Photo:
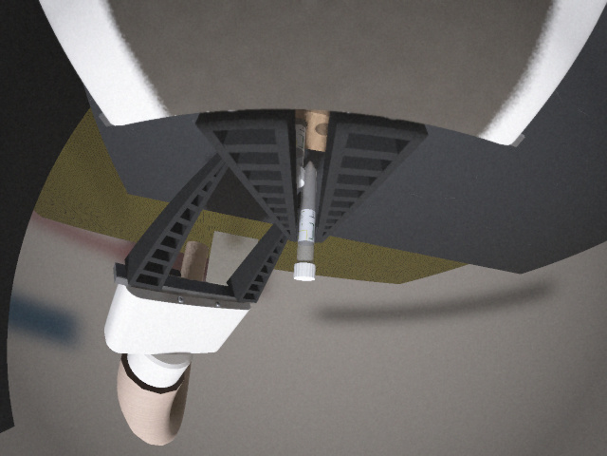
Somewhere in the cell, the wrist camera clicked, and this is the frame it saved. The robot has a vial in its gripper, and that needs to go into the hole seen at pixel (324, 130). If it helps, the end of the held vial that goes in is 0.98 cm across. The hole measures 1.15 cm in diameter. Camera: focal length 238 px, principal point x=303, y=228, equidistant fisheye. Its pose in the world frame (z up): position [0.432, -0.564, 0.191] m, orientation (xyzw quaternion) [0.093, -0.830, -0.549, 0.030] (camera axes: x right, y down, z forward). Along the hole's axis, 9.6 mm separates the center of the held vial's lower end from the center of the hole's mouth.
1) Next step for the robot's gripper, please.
Move the vial 9.0 mm right and 22.9 mm closer to the camera. Then guide it straight in.
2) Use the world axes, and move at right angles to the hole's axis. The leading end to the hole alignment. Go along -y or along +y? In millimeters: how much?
24.3 mm -y
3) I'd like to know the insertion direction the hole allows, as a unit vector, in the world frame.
[0.00, 0.00, -1.00]
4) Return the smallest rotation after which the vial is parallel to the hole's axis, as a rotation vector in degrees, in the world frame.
[0, 0, 0]
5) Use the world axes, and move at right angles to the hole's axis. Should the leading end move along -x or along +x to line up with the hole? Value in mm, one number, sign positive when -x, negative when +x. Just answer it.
3.9
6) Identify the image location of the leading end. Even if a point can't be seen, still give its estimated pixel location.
x=310, y=162
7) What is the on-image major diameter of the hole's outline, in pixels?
17
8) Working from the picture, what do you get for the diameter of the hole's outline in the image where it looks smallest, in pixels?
12
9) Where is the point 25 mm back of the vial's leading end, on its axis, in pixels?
x=308, y=191
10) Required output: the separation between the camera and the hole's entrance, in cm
16.3 cm
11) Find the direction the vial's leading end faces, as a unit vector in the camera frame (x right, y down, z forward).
[0.05, -0.92, 0.40]
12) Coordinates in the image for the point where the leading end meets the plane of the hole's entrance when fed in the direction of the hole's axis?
x=310, y=152
